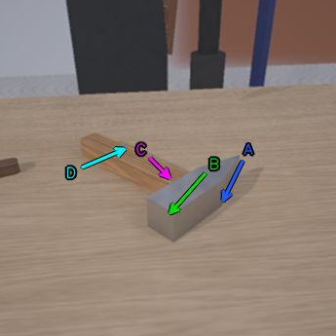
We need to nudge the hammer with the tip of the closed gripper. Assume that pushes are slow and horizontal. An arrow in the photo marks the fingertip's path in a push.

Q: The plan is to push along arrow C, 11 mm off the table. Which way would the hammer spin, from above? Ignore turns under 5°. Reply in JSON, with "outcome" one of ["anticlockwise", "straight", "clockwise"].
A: {"outcome": "anticlockwise"}
